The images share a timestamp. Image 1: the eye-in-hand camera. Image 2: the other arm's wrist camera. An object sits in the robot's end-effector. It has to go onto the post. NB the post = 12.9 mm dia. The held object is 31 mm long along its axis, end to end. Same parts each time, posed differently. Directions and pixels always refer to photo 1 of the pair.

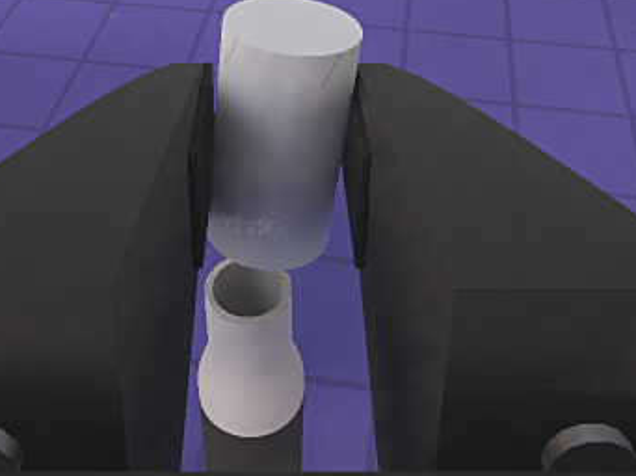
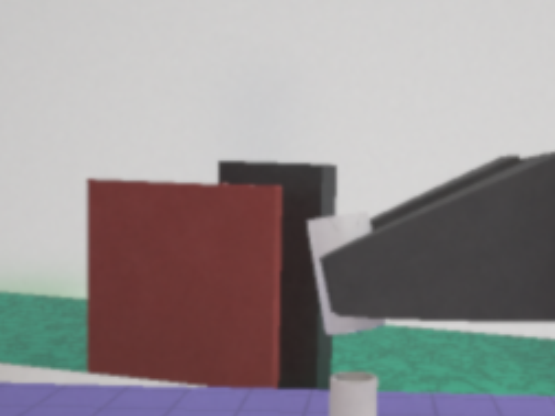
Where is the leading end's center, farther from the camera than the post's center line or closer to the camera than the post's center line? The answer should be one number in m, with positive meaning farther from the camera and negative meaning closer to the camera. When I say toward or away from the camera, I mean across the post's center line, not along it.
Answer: -0.0008
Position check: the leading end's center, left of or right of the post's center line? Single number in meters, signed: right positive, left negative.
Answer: 0.0028
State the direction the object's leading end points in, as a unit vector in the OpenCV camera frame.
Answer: [-0.10, 0.88, 0.47]
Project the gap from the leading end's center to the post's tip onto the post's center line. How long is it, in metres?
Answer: 0.0129 m

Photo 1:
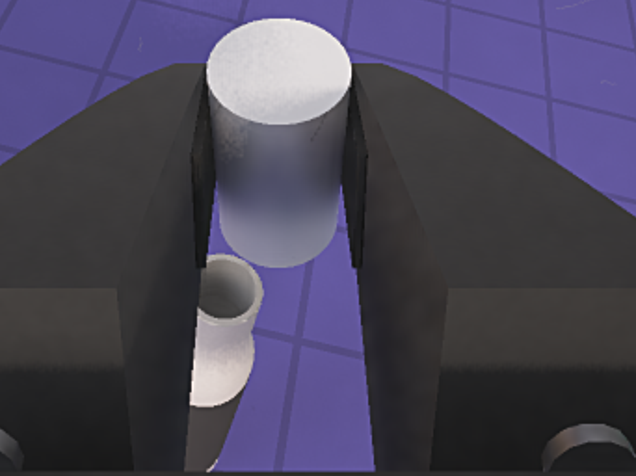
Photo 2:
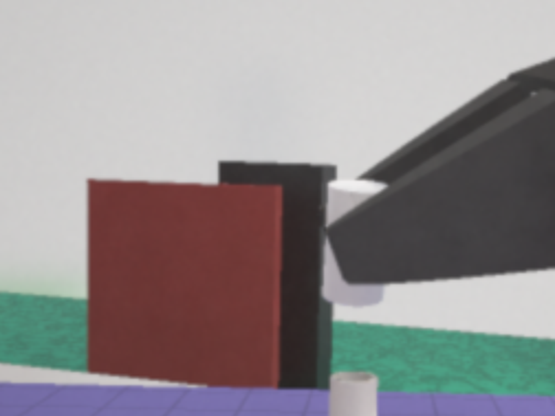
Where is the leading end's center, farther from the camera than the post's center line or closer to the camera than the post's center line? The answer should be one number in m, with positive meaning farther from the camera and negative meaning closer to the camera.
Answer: 0.0013
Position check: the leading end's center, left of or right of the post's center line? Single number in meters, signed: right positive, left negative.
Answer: 0.0048
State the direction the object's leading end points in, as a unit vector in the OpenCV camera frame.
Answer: [0.00, 0.67, 0.74]
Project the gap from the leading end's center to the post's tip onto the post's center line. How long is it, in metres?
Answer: 0.0214 m
